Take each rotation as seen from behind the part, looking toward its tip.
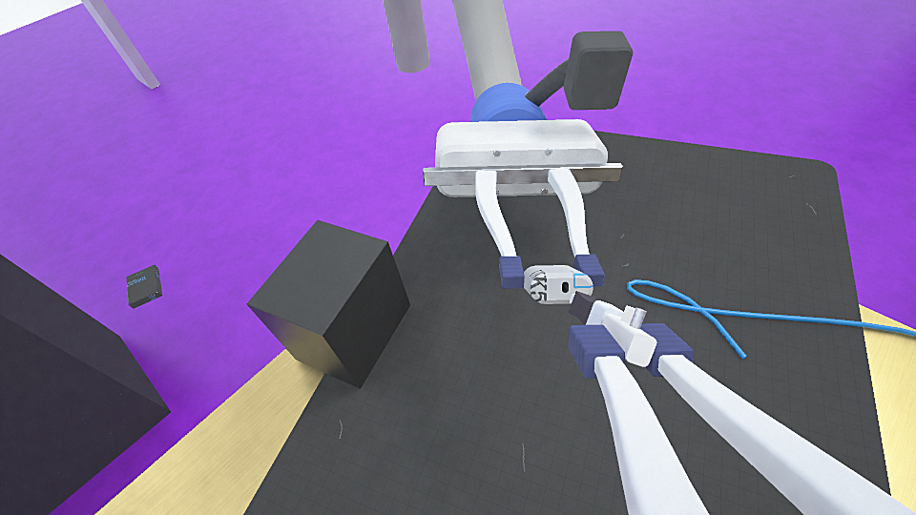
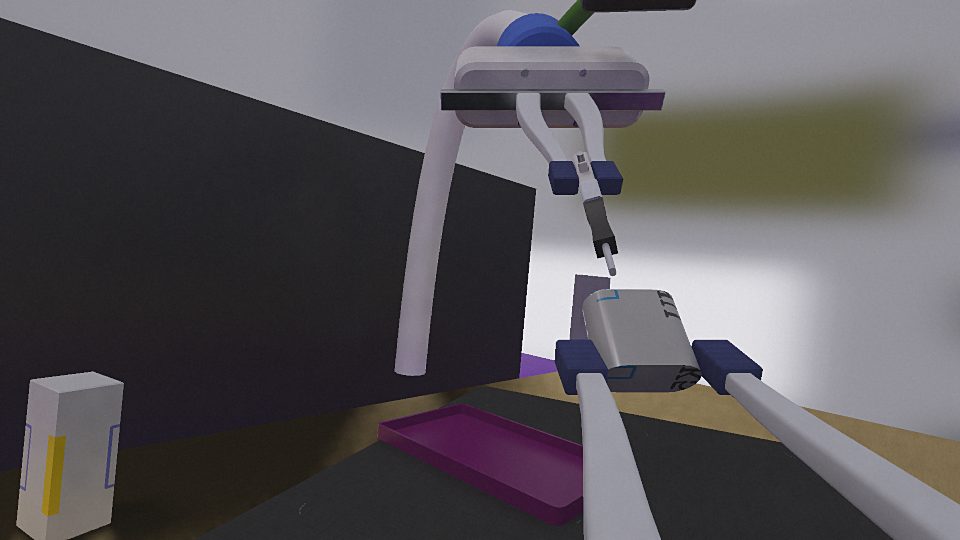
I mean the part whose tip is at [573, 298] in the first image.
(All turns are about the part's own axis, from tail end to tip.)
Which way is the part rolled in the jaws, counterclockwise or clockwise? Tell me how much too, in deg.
20 degrees clockwise
